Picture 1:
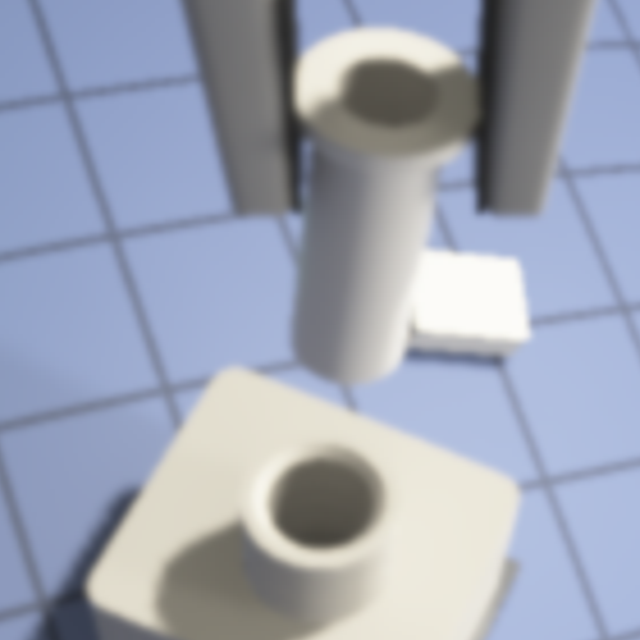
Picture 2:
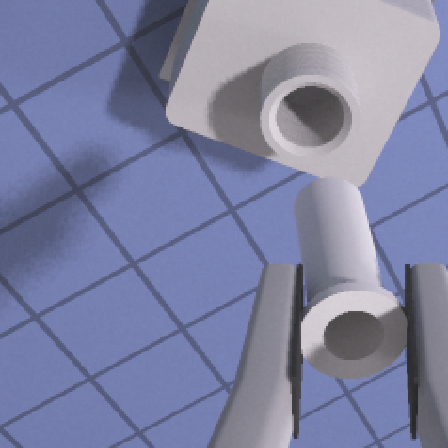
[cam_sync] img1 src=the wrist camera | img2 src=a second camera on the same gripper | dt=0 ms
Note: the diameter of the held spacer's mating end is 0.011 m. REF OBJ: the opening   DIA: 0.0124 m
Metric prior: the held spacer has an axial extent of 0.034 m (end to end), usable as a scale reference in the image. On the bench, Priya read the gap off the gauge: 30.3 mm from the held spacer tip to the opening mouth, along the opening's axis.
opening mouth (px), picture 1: x=320, y=497
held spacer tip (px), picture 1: x=346, y=339
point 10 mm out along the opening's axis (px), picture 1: x=322, y=450
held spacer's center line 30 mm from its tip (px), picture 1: x=382, y=123
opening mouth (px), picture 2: x=310, y=120
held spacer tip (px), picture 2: x=328, y=207
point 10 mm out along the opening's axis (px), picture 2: x=312, y=146
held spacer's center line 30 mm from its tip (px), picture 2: x=350, y=319
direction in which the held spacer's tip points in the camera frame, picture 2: [-0.07, -0.54, 0.84]
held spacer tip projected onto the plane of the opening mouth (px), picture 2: x=321, y=120
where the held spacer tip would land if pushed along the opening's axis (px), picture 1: x=337, y=498
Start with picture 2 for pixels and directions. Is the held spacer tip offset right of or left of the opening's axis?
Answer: right
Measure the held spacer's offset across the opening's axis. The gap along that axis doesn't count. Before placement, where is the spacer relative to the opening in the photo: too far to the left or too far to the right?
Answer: It's too far to the right.
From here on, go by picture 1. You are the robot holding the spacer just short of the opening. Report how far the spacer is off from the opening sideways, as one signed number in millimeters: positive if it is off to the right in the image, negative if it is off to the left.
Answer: +2.0 mm
